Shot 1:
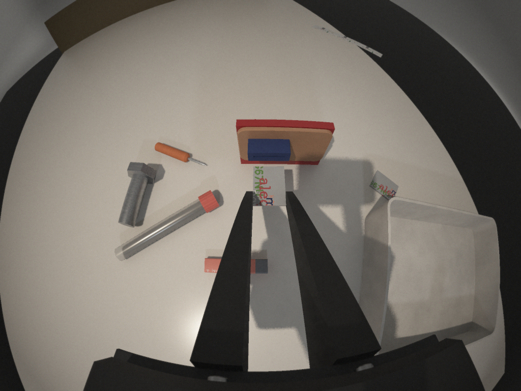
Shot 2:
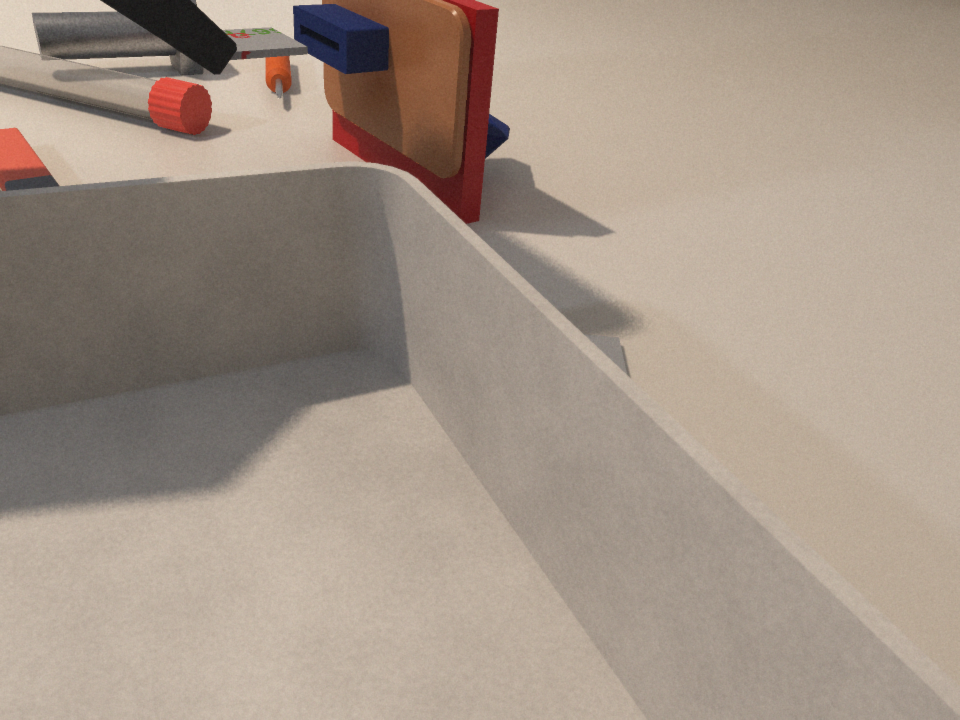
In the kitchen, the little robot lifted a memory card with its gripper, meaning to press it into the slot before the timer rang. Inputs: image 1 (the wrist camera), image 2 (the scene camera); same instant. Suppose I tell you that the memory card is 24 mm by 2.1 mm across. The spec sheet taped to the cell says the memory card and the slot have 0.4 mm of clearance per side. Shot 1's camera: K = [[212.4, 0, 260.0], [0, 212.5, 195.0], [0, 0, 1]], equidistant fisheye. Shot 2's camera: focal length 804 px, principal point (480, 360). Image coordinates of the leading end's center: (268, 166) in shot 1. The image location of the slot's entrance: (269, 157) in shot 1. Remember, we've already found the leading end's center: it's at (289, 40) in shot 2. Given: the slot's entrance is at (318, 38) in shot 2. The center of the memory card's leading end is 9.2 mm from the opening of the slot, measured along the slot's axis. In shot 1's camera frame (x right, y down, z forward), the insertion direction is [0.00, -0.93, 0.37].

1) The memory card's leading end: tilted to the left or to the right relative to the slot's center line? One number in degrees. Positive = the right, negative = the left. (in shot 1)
0.0
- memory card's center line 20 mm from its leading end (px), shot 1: (269, 190)
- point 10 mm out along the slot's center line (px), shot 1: (269, 167)
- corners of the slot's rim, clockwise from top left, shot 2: (300, 24), (338, 43), (338, 54), (300, 34)
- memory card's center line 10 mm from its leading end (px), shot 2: (256, 42)
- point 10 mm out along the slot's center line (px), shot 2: (287, 40)
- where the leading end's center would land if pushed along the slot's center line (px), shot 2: (318, 38)
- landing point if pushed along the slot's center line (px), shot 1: (268, 157)
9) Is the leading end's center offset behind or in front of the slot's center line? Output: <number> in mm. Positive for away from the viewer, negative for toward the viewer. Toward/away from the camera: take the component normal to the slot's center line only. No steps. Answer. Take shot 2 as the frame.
0.4
